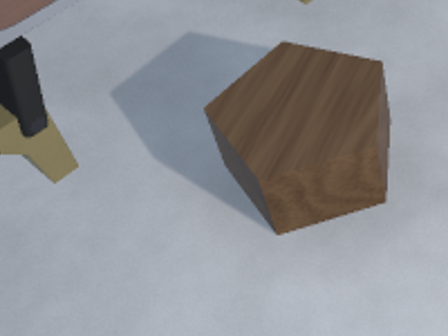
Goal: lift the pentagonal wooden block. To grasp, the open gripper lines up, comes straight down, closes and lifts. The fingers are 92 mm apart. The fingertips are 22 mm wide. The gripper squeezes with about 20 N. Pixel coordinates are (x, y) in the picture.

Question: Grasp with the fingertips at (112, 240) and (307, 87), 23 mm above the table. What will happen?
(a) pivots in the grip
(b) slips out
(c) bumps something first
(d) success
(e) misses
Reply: c
